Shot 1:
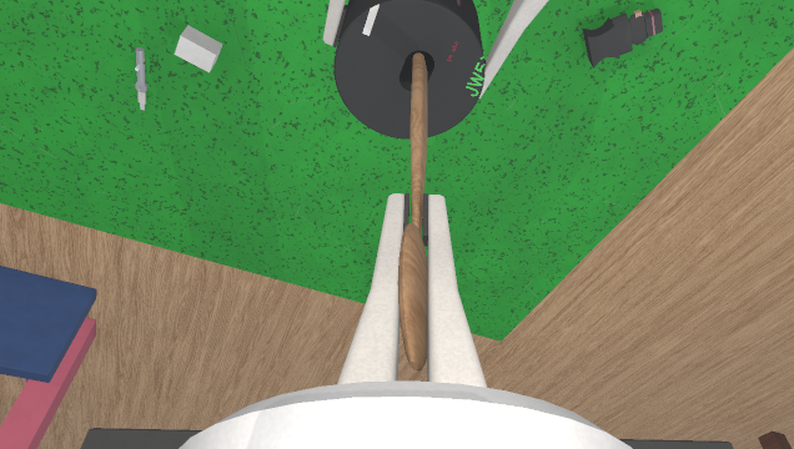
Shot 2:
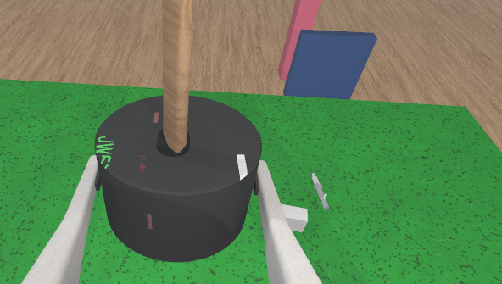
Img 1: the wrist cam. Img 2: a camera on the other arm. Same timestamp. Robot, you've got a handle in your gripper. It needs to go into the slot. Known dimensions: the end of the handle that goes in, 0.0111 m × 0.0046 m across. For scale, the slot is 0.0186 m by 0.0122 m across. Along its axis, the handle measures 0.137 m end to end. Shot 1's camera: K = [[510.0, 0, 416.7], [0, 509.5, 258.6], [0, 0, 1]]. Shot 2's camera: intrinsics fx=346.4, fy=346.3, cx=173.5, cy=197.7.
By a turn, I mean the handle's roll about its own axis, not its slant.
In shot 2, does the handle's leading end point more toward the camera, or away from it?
away
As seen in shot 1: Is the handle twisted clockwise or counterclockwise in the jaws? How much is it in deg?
counterclockwise, 13 degrees
